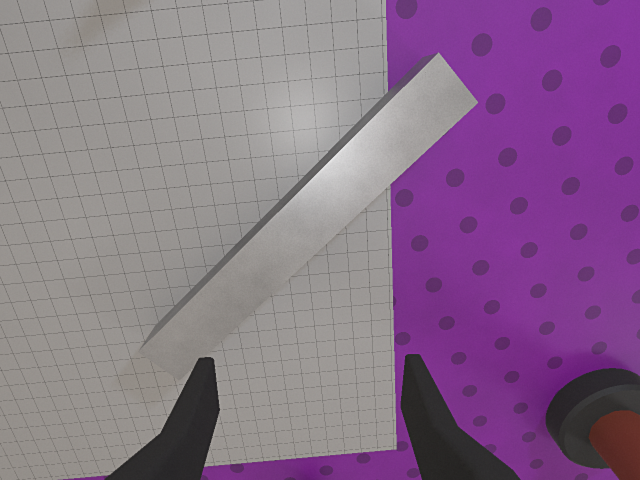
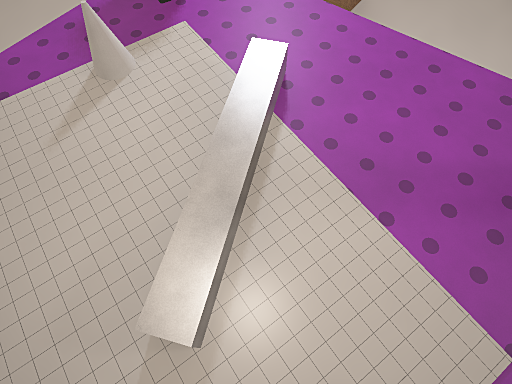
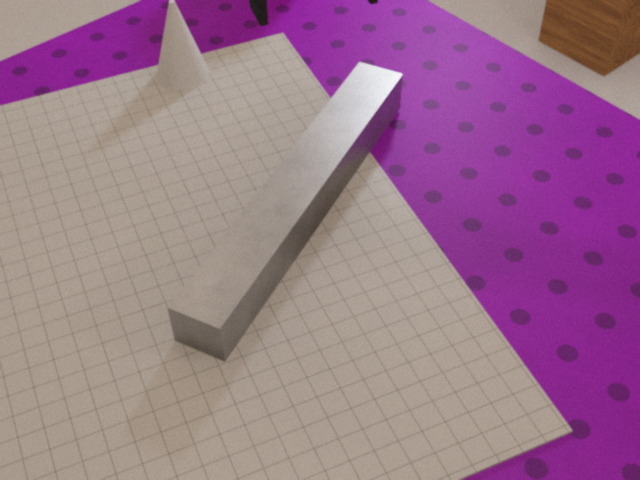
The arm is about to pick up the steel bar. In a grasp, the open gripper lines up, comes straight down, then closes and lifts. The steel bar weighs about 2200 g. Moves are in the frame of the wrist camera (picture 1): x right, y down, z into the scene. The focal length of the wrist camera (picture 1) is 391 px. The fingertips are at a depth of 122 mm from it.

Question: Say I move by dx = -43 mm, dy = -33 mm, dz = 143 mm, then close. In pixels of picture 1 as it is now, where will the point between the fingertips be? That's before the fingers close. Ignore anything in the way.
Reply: (252, 257)

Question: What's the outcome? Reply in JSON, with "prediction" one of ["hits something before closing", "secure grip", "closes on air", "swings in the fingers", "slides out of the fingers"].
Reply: {"prediction": "hits something before closing"}

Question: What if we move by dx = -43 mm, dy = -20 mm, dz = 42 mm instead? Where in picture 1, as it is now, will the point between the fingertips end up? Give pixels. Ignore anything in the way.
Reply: (209, 300)

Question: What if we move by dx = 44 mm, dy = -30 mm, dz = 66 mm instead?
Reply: (405, 270)
